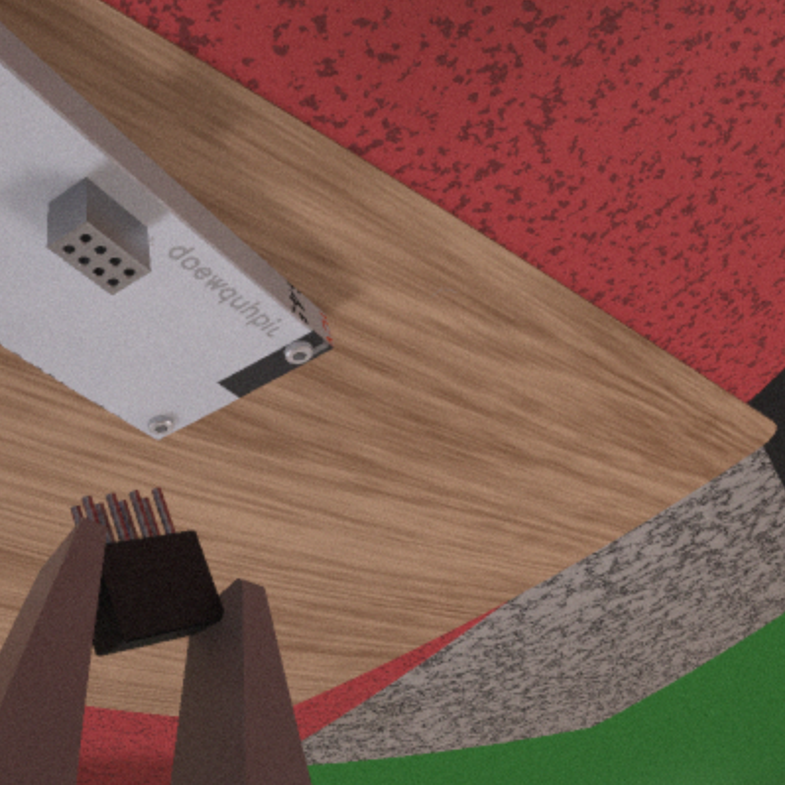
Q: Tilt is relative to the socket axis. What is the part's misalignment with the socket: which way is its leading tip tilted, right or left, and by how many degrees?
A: Left, 13 degrees
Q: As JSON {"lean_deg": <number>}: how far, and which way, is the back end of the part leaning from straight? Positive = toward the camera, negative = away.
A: {"lean_deg": -13}
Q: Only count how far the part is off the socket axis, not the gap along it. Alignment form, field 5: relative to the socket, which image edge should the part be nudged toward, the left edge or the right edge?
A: Left edge
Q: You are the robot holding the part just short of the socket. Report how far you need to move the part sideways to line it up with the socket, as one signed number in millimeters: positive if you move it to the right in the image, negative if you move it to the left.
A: -0.7 mm
